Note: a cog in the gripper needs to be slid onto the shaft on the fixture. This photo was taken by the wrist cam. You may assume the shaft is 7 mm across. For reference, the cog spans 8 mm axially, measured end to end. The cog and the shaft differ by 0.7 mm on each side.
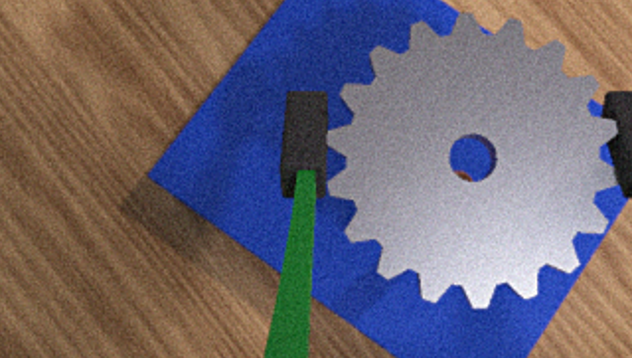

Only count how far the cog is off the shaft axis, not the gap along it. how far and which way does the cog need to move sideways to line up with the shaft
0.7 mm right
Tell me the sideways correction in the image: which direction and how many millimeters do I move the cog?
Right, 0.7 mm
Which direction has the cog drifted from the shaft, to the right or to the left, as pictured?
It has drifted to the left.
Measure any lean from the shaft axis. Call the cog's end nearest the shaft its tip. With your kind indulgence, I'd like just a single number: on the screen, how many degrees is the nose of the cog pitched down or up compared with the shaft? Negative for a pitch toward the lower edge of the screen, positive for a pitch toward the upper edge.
+9°
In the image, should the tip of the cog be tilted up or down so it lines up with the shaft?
down
